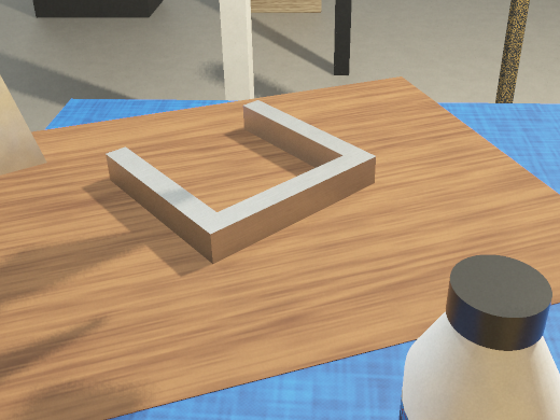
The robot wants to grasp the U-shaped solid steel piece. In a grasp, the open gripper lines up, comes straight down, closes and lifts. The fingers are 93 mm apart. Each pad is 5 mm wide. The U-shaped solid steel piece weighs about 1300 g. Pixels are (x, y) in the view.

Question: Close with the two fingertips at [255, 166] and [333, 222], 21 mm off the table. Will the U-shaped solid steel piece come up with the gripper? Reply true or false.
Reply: false
